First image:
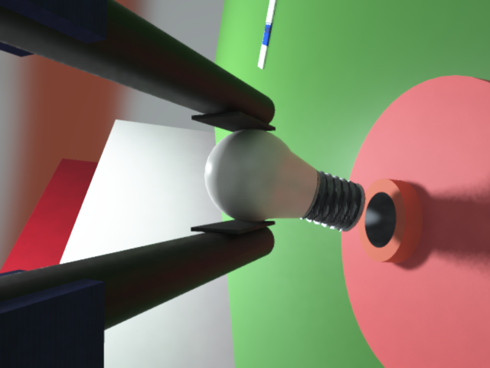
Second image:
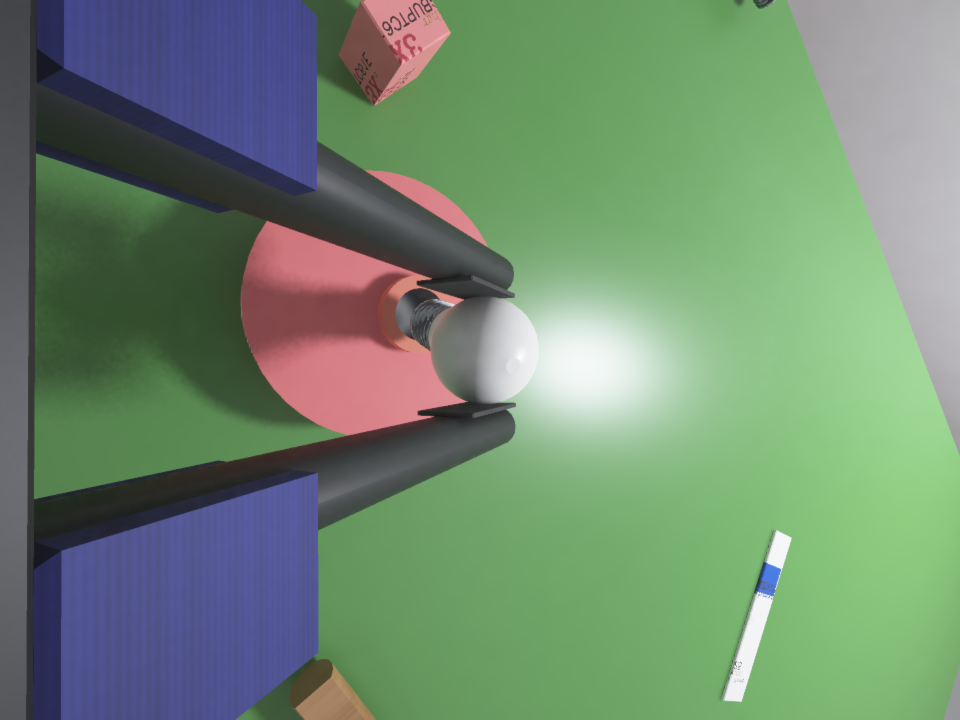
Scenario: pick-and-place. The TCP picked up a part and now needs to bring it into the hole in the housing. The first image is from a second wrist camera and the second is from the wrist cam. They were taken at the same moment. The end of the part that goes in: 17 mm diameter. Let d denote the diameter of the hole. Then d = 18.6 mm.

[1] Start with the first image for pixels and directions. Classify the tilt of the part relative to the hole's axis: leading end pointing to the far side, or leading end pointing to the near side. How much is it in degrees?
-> 0 deg

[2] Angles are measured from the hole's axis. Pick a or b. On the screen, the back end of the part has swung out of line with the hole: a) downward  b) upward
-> b

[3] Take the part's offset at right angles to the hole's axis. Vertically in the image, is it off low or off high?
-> High

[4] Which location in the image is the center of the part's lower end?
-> (351, 208)

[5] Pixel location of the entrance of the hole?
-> (379, 219)

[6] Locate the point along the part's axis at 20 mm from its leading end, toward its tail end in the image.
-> (296, 190)

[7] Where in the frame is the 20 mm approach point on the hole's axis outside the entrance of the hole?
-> (323, 214)

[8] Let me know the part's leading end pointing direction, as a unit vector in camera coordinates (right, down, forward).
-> [0.94, 0.30, 0.19]

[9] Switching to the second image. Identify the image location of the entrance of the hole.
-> (420, 314)

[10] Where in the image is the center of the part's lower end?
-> (432, 323)

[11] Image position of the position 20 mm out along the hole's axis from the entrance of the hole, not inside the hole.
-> (444, 314)

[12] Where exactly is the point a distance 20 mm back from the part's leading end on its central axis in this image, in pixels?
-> (459, 337)

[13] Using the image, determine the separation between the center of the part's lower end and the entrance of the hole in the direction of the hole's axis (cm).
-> 1.0 cm

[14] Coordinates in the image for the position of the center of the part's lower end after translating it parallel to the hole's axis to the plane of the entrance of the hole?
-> (421, 322)

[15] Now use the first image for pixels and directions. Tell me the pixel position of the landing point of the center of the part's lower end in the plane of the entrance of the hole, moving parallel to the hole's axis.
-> (379, 210)
